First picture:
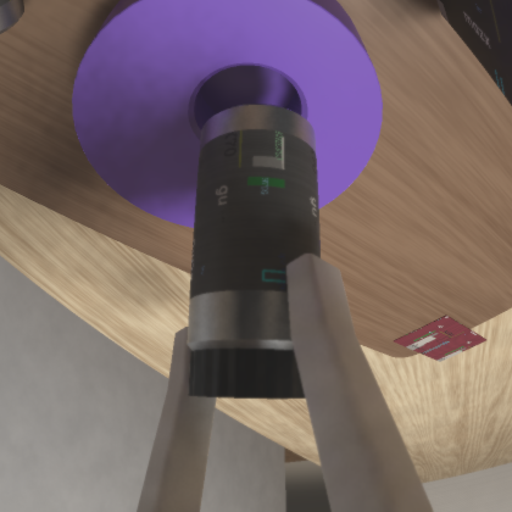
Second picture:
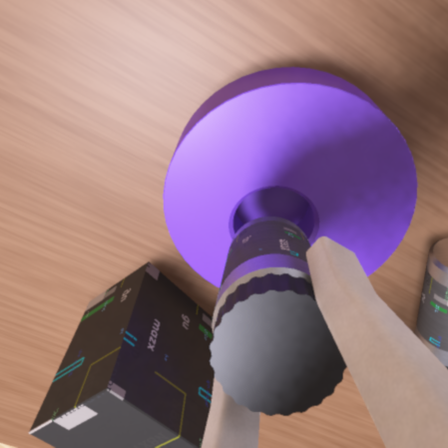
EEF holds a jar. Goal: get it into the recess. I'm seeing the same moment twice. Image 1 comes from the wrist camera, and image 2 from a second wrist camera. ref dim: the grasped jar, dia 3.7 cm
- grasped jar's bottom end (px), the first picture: (258, 133)
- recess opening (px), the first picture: (247, 115)
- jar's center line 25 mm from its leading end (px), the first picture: (257, 203)
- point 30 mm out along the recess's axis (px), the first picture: (247, 171)
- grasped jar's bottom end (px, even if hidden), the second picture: (269, 255)
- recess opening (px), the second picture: (273, 226)
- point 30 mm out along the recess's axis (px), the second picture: (278, 265)
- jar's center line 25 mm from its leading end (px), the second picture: (271, 275)
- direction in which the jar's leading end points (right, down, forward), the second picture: [0.02, -0.21, 0.98]
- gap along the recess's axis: 17 mm
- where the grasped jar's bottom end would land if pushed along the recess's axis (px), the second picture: (268, 234)
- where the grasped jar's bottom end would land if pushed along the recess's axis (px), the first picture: (257, 104)
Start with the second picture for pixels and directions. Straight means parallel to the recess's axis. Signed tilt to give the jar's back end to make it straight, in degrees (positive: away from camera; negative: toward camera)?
+19.6°
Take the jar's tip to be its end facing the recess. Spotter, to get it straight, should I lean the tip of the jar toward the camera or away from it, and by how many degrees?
Toward the camera, 19.6°
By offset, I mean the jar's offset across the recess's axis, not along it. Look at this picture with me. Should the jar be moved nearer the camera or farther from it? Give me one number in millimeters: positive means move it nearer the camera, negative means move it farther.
+5 mm
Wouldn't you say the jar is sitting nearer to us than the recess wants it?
No
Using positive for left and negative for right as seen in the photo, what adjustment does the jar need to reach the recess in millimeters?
-3 mm
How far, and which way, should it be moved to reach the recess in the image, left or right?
3 mm right
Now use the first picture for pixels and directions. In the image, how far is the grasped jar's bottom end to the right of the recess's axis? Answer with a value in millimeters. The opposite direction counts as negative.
3
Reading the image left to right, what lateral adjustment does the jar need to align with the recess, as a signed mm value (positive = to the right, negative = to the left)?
-3 mm
